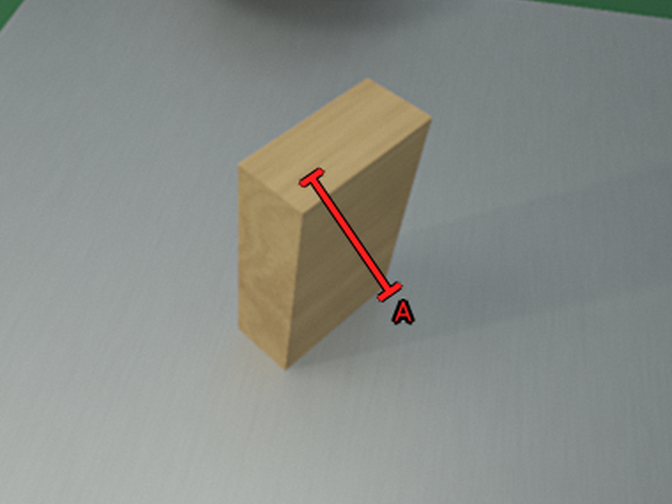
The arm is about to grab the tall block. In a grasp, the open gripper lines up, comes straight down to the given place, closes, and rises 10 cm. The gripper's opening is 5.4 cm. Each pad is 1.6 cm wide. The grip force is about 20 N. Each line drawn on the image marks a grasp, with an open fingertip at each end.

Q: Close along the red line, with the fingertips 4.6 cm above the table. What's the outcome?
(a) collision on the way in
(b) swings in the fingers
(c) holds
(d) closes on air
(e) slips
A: c
